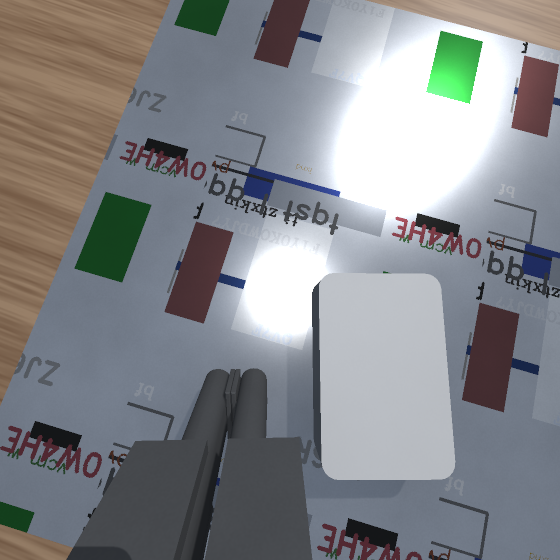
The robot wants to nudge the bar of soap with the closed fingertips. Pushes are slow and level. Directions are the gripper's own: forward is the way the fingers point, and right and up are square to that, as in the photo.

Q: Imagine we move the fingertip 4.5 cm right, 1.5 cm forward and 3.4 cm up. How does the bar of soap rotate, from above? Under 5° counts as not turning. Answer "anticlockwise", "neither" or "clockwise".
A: clockwise
